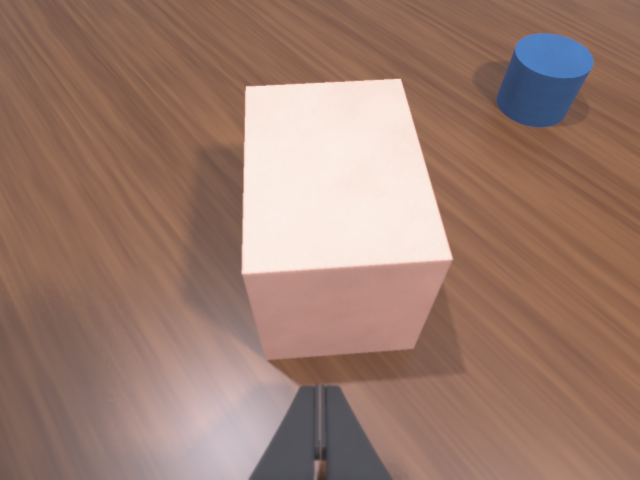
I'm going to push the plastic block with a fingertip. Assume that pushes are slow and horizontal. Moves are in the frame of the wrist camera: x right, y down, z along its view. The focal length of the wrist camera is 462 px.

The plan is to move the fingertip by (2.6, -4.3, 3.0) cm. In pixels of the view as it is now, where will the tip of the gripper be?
(394, 238)

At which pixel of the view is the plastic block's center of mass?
(332, 221)

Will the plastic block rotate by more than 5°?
Yes
